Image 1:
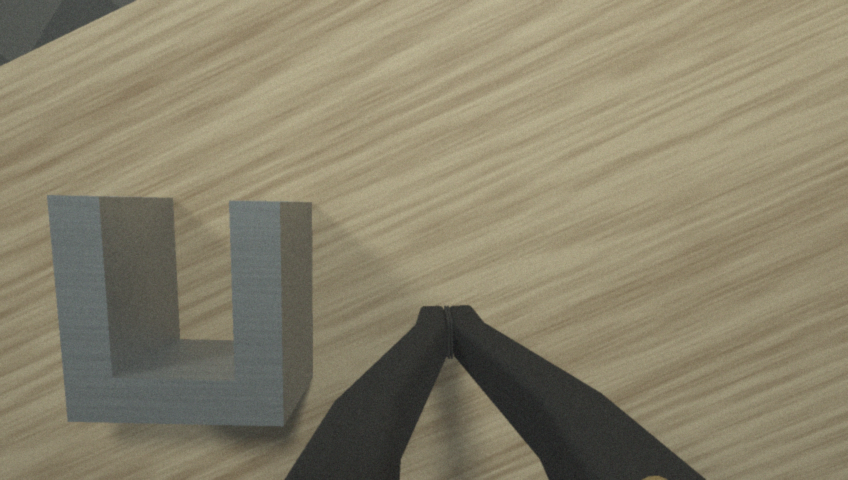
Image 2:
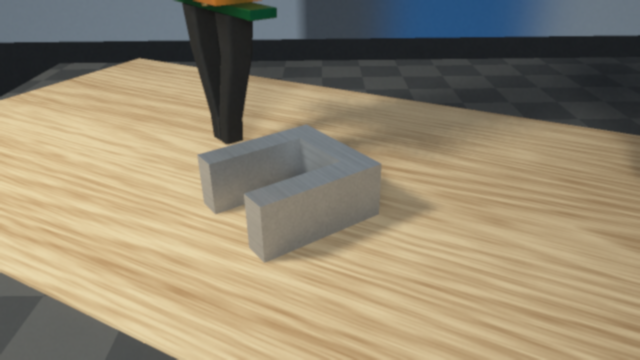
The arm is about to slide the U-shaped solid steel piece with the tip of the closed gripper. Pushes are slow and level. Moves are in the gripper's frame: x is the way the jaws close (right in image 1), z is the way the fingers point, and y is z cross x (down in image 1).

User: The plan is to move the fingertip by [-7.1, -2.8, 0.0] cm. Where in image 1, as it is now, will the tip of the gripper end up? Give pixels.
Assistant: [266, 256]

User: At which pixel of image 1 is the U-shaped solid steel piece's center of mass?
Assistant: [202, 317]

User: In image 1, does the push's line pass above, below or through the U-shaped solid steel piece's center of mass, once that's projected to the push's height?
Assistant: Above it

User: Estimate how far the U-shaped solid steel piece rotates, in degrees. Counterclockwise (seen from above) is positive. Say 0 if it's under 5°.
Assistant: 20
